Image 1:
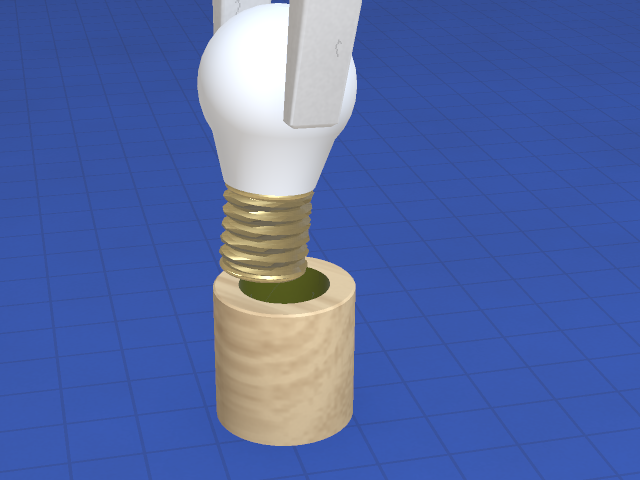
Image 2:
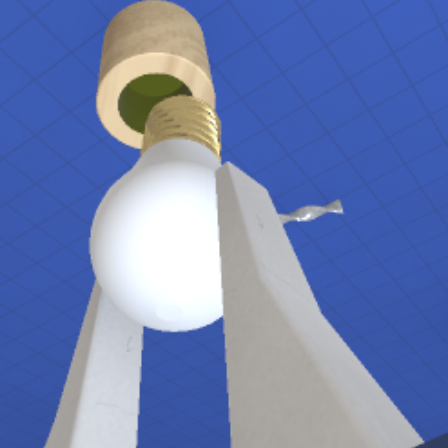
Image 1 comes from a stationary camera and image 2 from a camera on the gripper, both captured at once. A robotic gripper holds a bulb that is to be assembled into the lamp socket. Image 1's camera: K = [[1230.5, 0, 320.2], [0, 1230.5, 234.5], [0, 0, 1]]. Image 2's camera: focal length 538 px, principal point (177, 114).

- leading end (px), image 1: (262, 268)
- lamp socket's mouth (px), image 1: (284, 283)
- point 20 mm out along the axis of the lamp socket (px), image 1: (283, 187)
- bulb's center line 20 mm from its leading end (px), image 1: (270, 166)
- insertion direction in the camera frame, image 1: [-0.01, 0.92, 0.39]
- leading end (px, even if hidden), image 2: (183, 125)
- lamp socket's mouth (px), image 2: (156, 105)
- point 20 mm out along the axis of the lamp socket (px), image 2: (158, 162)
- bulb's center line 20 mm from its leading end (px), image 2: (178, 183)
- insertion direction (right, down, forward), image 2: [-0.05, -0.59, 0.81]
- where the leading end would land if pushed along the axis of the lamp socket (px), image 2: (181, 111)
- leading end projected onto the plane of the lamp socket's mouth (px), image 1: (262, 294)

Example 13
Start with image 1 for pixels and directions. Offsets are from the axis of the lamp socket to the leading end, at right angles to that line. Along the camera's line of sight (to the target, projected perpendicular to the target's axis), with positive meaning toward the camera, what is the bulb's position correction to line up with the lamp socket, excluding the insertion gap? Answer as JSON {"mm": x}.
{"mm": -4.6}

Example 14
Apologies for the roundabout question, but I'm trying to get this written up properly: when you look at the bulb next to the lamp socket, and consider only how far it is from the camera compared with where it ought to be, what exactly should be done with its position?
Move it farther from the camera

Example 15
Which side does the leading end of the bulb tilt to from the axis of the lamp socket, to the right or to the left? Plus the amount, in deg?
5° left

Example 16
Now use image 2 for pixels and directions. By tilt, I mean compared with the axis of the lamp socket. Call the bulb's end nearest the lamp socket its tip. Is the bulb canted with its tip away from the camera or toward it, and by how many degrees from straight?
Tip away from the camera, 3°
